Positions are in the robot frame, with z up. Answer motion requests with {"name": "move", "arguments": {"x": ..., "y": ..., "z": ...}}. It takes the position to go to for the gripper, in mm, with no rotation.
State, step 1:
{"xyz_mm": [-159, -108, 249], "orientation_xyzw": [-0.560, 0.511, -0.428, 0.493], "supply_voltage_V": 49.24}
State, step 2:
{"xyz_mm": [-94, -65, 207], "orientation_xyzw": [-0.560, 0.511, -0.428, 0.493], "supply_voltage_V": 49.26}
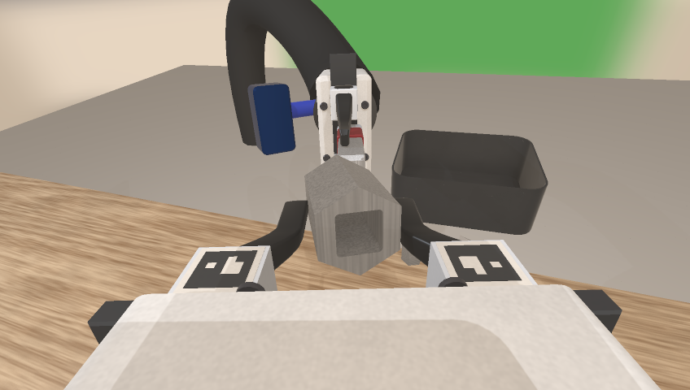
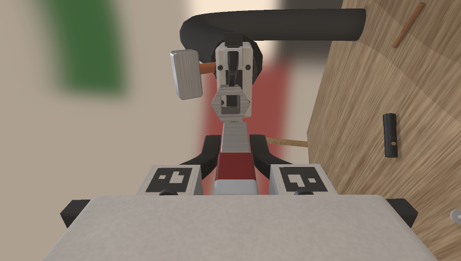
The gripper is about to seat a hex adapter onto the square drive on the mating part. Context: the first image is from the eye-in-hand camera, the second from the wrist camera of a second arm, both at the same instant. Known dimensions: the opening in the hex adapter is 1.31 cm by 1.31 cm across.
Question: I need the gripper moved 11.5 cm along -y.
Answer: {"name": "move", "arguments": {"x": -94, "y": -180, "z": 207}}
